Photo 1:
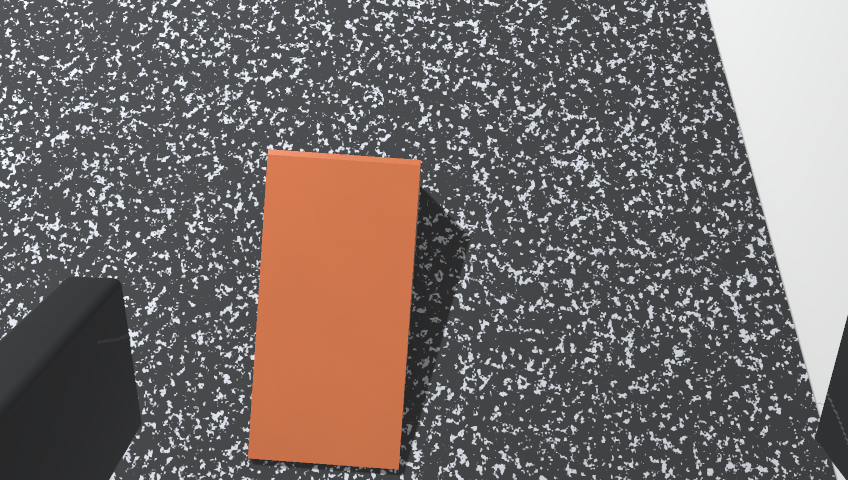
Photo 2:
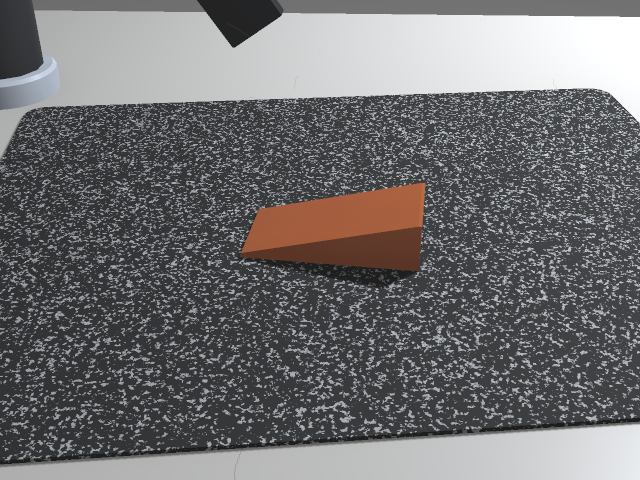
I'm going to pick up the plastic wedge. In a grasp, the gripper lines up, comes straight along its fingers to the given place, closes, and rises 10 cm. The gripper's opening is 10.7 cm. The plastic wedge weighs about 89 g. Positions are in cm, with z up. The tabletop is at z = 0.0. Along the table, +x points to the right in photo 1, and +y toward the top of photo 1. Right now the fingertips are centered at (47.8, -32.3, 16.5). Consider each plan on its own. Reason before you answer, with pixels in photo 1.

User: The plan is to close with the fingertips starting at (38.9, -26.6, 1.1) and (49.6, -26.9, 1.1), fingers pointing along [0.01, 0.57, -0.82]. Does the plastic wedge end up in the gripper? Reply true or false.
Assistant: Open fingertips: (202, 234) and (491, 240)
Their height above the table: 1.1 cm
Way in: clear.
The fingers overlap it by 1.8 cm from their tips.
Width at the pads: 5.4 cm
Once gripped, the pads press on it head-on.
Weight: about 89 g
Center of mass: (339, 272)
The pads can hold that.
Answer: true

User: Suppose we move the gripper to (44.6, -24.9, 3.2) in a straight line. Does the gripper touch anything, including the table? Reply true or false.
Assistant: Path of the gripper's tip: (482, 362) to (352, 172)
Height above the table: 16.5 cm to 3.2 cm
Nothing is in the way.
Answer: false

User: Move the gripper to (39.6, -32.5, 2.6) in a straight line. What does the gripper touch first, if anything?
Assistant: Path of the gripper's tip: (482, 362) to (198, 395)
Height above the table: 16.5 cm to 2.6 cm
Nothing is in the way.
Answer: Nothing

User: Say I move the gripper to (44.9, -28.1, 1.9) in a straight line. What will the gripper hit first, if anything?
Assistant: Path of the gripper's tip: (482, 362) to (363, 269)
Height above the table: 16.5 cm to 1.9 cm
Nothing is in the way.
Answer: Nothing

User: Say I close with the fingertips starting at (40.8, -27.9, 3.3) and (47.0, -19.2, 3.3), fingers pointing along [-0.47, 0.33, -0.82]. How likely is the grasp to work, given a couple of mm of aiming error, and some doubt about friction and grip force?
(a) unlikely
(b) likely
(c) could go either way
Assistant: Open fingertips: (238, 257) and (422, 24)
Their height above the table: 3.3 cm
Way in: clear.
The fingers overlap it by 0.5 cm from their tips.
They meet a corner or a slope.
That's too steep for friction to hold.
Answer: a

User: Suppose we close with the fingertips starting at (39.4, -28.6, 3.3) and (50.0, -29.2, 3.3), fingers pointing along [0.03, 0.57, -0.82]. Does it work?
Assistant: Open fingertips: (194, 275) and (513, 293)
Their height above the table: 3.3 cm
Way in: clear.
Between the pads: nothing. They close 1.1 cm short of it.
Answer: No
